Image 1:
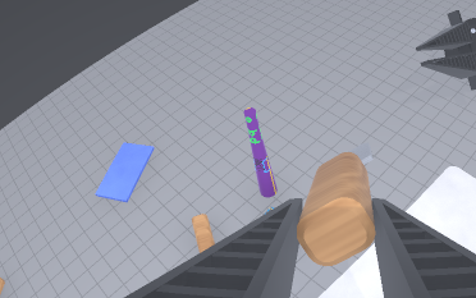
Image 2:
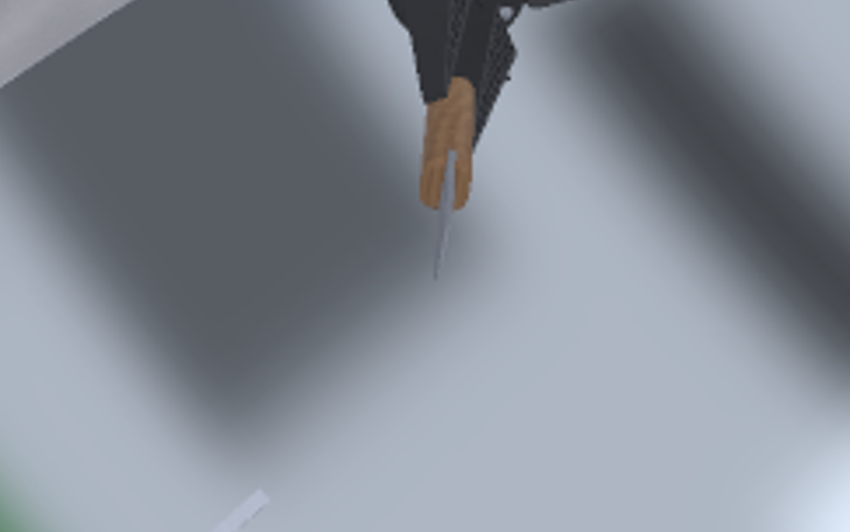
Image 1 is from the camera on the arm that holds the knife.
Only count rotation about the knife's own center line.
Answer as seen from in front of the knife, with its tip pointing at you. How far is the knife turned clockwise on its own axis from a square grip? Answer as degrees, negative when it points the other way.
31
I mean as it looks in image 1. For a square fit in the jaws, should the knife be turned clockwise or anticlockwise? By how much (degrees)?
Clockwise, 31°
